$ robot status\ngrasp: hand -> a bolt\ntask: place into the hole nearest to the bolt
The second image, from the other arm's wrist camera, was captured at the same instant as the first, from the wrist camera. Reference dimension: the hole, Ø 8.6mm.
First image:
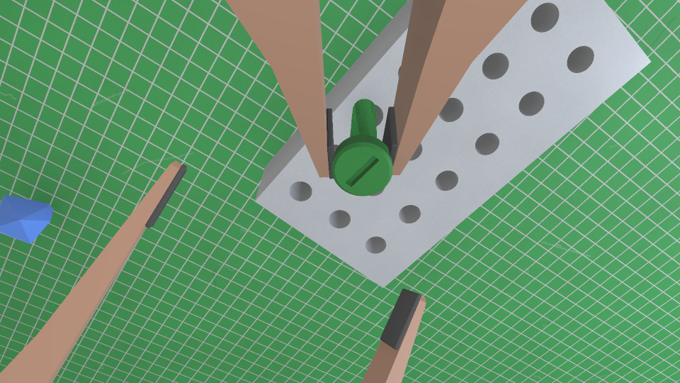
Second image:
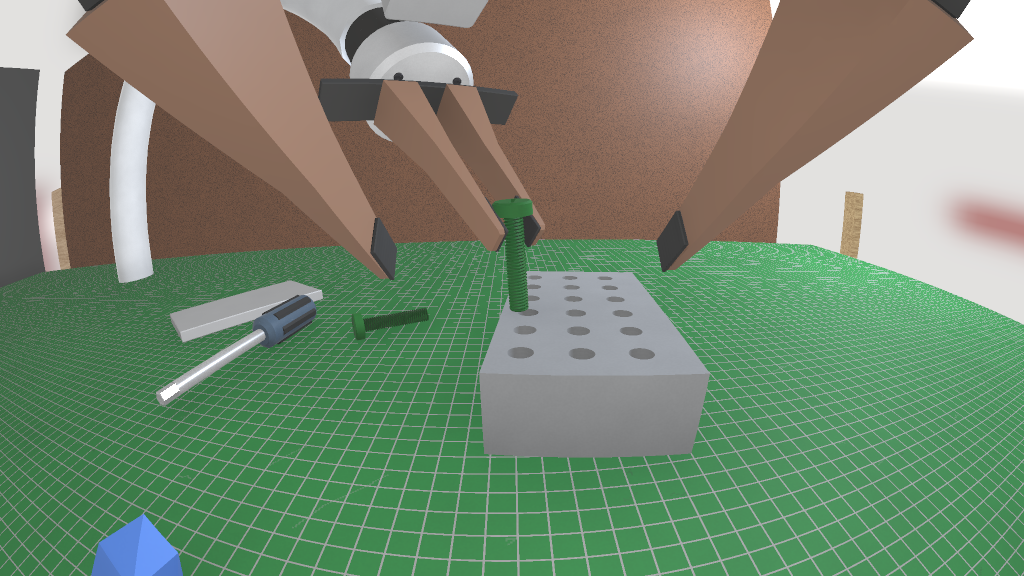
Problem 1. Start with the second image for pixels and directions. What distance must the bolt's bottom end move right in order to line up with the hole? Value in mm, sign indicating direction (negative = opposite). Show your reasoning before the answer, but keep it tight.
Tip at (519, 308), hole at (527, 312)
Gap along the axis ≈ 1.4 mm
Pushed straight in, it lands at (519, 311)
Its miss has a component of 8.8 px left
Scale that way ≈ 2.45 px/mm
Offset = 8.8 / 2.45 = 3.6 mm
Answer: 3.6
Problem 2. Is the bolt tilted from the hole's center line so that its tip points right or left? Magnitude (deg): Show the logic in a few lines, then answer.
Tip at (519, 308)
30 mm back along its center line: (514, 236)
If it were straight, that would be at (518, 235)
The difference has a component of 3.8 px left
At about 2.59 px/mm, that's 3.8 / 2.59 = 1.5 mm
Its back end leans asin(1.5 / 30) = 3° that way, so its tip points right
Answer: 3° right
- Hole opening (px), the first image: (370, 116)
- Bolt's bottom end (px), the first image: (364, 109)
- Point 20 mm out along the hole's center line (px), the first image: (376, 138)
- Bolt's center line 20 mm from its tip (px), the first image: (363, 133)
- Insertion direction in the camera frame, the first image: [-0.02, -0.49, 0.87]
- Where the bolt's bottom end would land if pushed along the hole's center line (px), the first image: (364, 108)
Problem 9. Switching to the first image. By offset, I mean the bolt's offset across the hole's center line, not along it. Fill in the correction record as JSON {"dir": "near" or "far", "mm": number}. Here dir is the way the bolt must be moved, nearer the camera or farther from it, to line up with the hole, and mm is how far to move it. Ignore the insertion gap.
{"dir": "far", "mm": 3.3}
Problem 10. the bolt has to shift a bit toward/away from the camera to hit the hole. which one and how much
away, 3.3 mm
